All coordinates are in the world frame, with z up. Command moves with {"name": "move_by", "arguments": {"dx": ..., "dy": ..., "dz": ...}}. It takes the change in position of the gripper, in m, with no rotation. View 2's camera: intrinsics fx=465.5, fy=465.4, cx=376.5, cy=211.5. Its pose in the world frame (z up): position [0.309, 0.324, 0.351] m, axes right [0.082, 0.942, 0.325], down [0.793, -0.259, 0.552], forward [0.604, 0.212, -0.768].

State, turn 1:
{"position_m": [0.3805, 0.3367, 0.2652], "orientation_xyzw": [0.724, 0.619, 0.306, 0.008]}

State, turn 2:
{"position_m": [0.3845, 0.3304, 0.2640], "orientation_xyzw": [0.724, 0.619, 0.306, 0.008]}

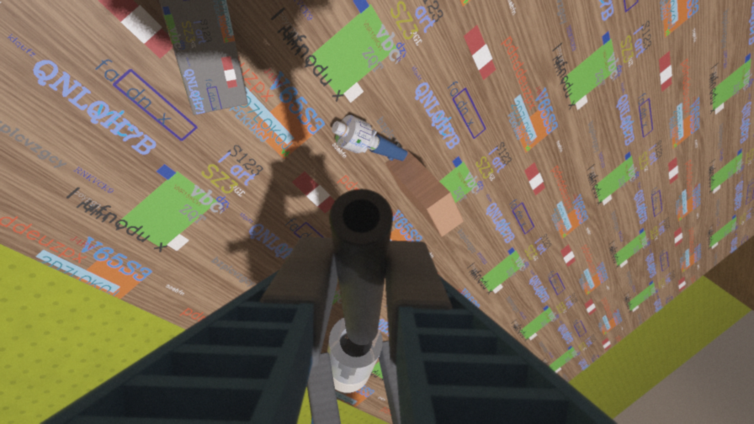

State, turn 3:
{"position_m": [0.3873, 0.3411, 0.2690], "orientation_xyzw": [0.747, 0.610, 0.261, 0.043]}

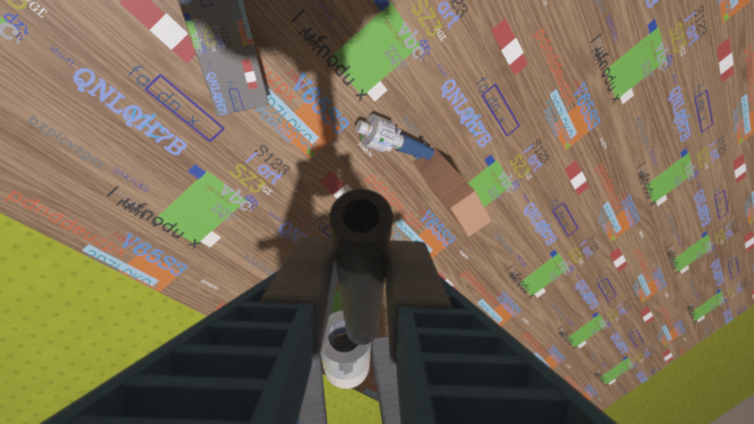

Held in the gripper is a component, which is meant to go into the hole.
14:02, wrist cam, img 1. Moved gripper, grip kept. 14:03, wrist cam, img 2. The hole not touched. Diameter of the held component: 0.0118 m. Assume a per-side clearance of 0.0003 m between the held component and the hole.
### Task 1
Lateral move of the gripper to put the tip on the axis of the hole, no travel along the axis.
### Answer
{"name": "move_by", "arguments": {"dx": -0.0008, "dy": -0.0061, "dz": -0.0021}}
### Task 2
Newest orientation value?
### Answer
[0.747, 0.610, 0.261, 0.043]
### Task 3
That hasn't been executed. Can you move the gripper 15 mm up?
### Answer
{"name": "move_by", "arguments": {"dx": 0.0000, "dy": 0.0000, "dz": 0.0150}}
